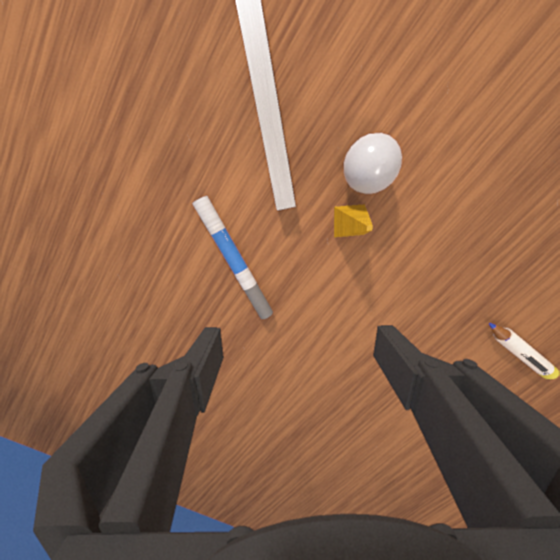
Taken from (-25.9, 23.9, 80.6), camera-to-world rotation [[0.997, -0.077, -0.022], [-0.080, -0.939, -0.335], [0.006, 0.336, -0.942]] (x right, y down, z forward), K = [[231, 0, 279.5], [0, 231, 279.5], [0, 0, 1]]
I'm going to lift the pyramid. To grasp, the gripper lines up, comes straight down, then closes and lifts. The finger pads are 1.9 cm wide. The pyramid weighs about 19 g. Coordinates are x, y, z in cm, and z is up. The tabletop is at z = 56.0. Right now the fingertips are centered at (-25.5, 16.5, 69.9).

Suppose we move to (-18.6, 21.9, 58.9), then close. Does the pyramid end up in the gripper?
Yes.

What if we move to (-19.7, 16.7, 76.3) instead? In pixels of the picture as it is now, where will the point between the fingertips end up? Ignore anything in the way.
(525, 458)

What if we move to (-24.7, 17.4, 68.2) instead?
(308, 311)

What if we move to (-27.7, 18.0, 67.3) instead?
(258, 299)

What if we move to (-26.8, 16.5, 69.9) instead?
(274, 343)

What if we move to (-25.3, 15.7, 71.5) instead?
(305, 373)

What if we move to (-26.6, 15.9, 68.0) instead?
(279, 332)

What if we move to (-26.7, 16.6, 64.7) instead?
(276, 301)

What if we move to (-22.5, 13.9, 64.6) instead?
(332, 327)
